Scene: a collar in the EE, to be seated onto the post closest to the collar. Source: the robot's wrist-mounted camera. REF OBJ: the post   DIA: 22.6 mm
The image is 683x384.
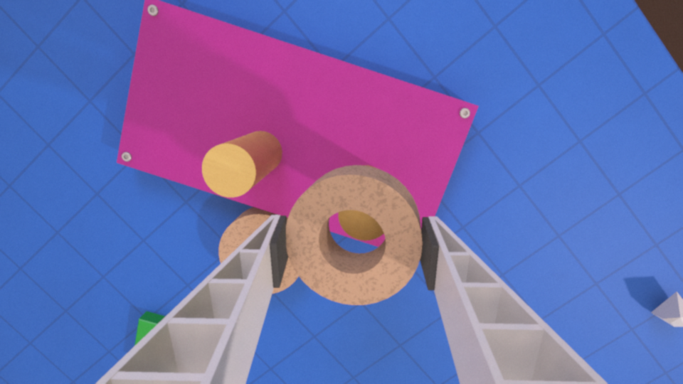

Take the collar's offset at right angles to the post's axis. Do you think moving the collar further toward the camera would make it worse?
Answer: No
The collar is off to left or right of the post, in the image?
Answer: Left
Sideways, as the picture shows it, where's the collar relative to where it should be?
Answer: Too far left
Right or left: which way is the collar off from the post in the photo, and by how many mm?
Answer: Left, 2.7 mm
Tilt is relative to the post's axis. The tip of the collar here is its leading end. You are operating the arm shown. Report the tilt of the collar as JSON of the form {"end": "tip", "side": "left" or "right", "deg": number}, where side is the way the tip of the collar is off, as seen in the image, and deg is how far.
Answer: {"end": "tip", "side": "right", "deg": 6}
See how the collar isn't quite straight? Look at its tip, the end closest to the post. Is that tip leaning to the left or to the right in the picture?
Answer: Right
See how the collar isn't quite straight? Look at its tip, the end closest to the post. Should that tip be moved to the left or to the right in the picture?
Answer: Left
